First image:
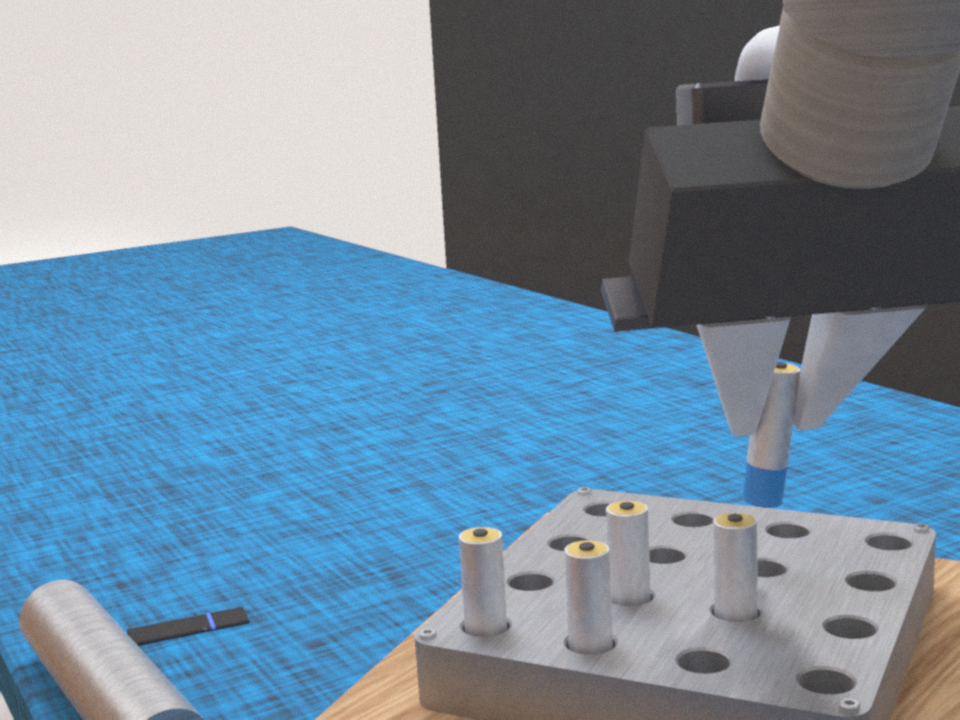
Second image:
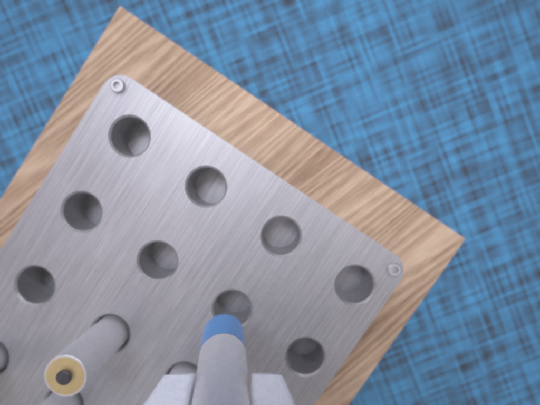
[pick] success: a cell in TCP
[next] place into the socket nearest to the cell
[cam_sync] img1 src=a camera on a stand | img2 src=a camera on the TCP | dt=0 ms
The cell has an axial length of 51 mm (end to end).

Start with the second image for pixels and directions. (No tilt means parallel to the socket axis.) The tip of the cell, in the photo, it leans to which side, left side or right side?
left
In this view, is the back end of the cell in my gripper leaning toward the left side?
No
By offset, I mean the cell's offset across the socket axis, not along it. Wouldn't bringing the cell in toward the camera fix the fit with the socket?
No
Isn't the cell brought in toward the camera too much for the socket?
Yes
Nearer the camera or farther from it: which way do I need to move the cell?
Farther from it.
